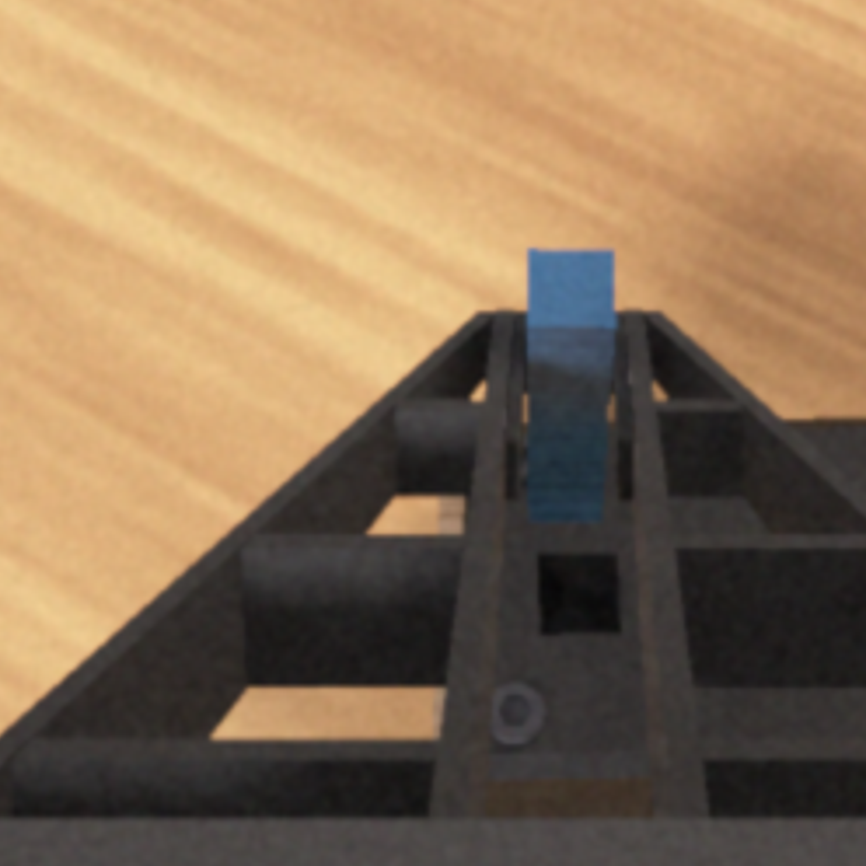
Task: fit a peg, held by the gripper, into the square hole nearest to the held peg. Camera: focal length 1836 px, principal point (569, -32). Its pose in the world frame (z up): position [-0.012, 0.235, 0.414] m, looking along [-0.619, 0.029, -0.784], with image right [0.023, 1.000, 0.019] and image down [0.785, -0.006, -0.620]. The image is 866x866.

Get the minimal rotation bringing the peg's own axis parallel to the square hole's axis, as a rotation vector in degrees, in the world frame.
[0, 0, 0]

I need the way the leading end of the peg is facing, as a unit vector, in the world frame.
[0.01, 0.01, -1.00]

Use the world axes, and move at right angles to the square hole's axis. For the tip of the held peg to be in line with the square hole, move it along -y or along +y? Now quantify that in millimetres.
1.5 mm +y
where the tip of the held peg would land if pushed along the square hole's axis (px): (563, 527)

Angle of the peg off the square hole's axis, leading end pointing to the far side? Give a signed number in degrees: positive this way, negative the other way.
0
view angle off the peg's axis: 23°
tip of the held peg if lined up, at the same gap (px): (581, 554)
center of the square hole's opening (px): (579, 593)

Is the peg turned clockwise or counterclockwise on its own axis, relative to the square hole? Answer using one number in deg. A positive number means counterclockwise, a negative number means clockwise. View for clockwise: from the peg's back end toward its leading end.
-1

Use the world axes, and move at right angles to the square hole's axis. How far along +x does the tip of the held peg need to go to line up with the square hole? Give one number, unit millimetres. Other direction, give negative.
7.2

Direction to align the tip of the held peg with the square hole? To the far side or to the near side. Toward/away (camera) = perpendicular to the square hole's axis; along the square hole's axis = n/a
near side

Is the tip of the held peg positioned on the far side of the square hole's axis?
yes

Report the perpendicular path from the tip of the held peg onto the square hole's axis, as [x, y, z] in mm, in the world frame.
[7.2, 1.5, 0.0]
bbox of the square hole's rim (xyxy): [537, 552, 621, 635]
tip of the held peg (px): (565, 486)
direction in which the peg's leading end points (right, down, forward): [-0.01, 0.63, 0.78]
